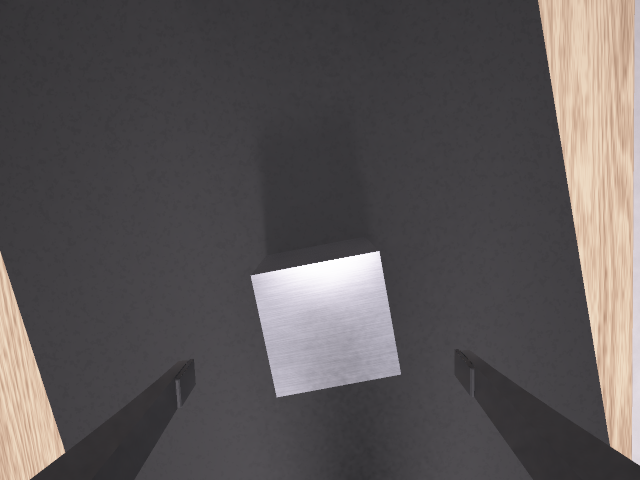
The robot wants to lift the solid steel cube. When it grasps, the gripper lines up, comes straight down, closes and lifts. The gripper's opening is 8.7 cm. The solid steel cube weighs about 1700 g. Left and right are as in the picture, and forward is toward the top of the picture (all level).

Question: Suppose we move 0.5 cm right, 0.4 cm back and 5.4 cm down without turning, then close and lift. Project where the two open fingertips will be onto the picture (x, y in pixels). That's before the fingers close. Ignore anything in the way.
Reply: (238, 330) and (427, 323)

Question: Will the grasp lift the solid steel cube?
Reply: No.

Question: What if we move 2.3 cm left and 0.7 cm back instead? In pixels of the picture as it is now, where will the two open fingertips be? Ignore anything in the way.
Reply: (128, 391) and (386, 382)
